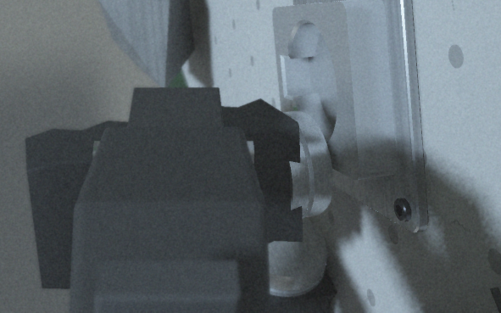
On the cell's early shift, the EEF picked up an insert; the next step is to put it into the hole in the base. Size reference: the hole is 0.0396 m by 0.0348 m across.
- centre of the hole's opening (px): [309, 82]
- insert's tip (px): [309, 161]
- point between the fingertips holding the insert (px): [176, 167]
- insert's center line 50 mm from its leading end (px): [141, 190]
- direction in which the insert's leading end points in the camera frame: [0.96, -0.12, 0.24]
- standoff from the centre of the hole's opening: 0.0017 m
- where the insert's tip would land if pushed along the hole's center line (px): [314, 160]
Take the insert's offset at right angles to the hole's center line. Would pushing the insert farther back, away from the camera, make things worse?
Yes
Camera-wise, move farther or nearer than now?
Nearer
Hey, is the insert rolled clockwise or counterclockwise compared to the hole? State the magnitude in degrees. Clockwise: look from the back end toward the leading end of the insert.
clockwise, 8°
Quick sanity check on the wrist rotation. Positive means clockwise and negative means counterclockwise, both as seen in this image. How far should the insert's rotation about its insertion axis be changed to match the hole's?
-8°
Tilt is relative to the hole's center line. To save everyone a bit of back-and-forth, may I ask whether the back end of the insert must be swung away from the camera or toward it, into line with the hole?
Away
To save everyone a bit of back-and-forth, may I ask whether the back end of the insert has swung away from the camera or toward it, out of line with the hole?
Toward
